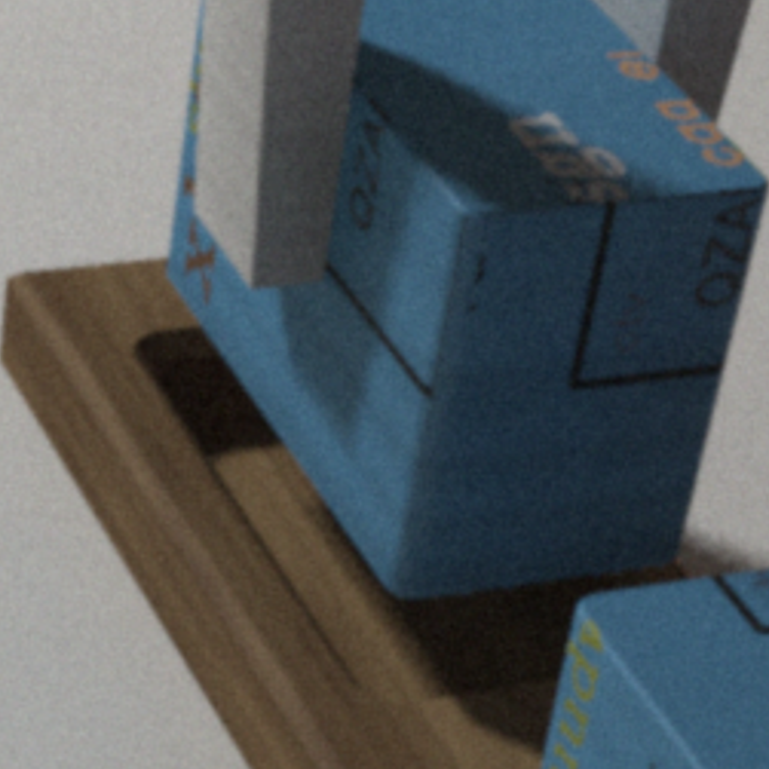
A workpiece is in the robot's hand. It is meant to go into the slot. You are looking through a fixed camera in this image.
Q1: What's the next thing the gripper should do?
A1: It's lined up and straight, so slide it straight in.

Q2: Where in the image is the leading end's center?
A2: (411, 409)

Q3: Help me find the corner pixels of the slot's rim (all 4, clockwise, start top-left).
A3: (146, 344), (415, 314), (675, 644), (380, 691)

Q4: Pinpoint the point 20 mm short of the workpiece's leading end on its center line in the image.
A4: (448, 203)

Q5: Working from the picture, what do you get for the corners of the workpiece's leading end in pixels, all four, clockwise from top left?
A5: (158, 267), (424, 242), (687, 563), (395, 605)

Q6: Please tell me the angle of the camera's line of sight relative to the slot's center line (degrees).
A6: 57

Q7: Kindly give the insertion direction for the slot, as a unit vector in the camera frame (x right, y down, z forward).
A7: [-0.13, 0.79, 0.61]

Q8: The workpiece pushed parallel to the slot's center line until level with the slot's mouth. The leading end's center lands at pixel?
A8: (397, 485)
